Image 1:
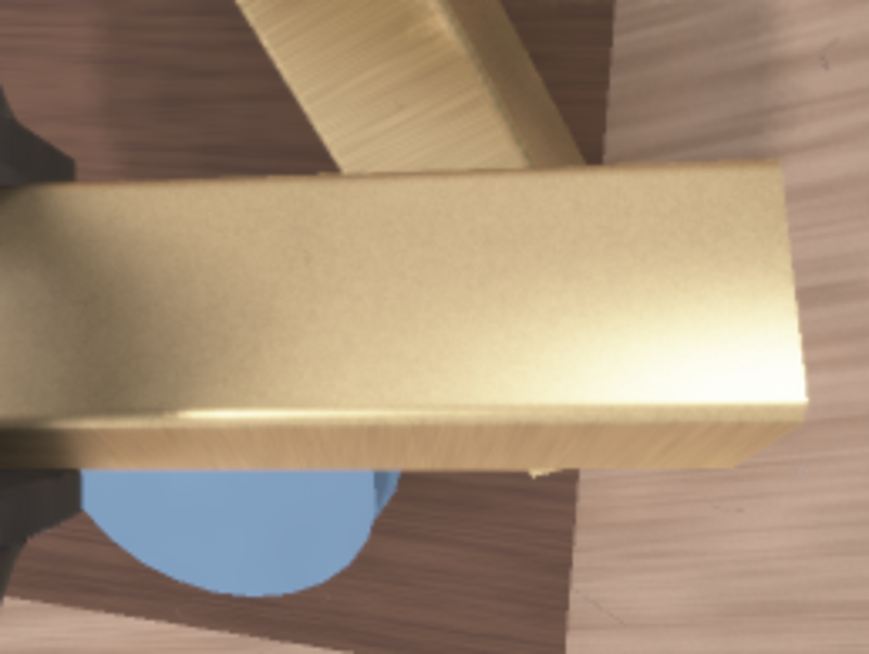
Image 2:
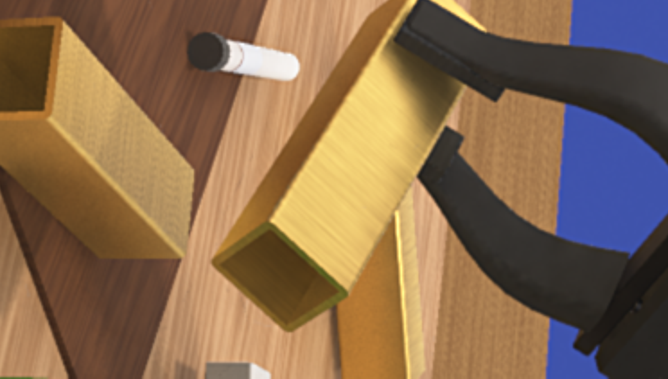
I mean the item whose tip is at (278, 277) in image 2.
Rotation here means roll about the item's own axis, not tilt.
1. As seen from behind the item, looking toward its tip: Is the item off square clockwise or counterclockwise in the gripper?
counterclockwise
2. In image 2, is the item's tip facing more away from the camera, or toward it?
toward
